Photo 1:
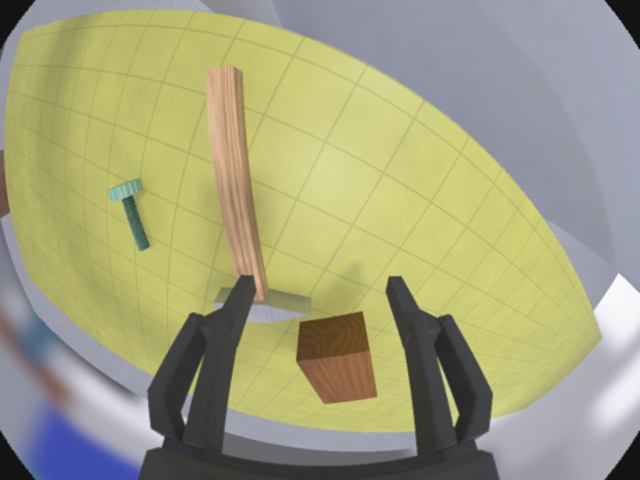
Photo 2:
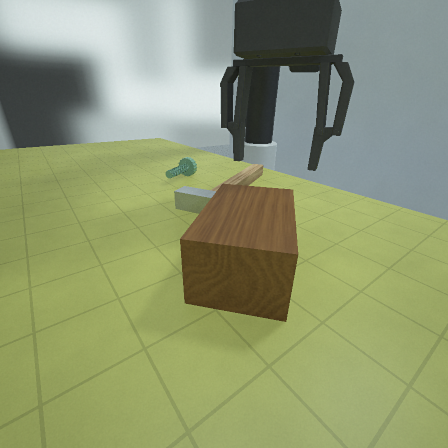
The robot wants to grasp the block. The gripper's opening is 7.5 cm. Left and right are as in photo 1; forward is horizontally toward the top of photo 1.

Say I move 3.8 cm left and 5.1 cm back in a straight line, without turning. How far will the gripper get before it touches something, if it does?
All the way
